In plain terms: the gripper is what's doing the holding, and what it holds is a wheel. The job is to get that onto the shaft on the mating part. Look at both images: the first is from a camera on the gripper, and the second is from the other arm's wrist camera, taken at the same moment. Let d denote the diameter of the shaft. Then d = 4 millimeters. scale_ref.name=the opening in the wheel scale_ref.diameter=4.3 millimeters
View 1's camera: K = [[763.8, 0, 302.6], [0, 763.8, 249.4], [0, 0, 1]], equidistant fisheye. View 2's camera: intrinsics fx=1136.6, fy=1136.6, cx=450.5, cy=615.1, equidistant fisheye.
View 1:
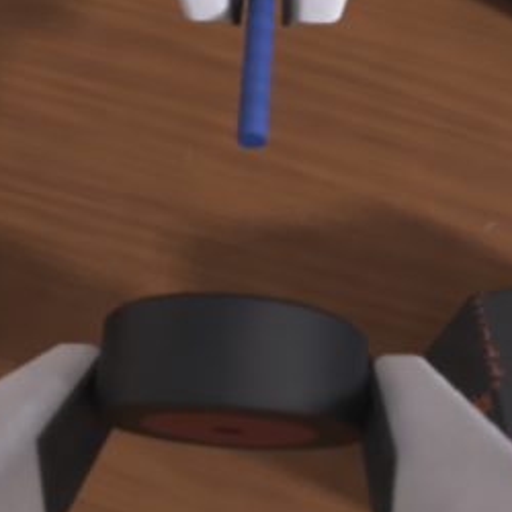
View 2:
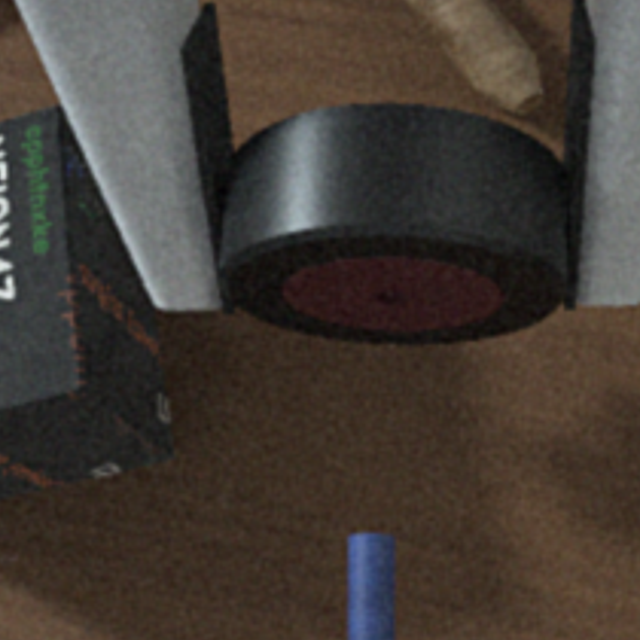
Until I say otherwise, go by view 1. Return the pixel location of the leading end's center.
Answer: [235, 334]
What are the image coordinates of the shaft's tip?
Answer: [251, 141]
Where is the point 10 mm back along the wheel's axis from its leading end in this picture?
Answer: [230, 411]
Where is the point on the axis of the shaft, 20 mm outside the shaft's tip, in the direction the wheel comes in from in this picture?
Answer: [243, 283]
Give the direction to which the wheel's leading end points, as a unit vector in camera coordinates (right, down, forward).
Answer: [0.05, -0.92, 0.39]
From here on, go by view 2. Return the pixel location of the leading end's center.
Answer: [392, 297]
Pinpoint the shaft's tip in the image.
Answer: [372, 536]
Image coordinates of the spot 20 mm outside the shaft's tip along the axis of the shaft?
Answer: [375, 318]
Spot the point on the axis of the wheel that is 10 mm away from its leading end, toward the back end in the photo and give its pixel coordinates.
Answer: [396, 204]
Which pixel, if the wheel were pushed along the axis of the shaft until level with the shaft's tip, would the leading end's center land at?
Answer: [390, 546]
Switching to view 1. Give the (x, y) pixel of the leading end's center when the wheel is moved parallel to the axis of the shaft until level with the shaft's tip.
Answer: [245, 166]
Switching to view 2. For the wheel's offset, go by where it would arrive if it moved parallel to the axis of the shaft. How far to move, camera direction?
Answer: 7.0 mm toward the camera.
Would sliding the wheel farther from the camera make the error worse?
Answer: Yes
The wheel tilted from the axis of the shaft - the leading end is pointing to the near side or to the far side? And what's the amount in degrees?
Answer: 0 degrees
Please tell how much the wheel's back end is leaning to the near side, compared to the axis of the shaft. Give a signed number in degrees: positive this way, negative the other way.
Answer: 0
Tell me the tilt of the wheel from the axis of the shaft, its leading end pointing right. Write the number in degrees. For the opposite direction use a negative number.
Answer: -1
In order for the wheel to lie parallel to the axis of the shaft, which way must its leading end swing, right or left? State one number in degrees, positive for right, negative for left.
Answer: 1
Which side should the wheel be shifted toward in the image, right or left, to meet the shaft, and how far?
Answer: Left, 1.6 mm
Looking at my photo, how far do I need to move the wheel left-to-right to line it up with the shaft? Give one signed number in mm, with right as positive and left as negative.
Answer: -1.6 mm
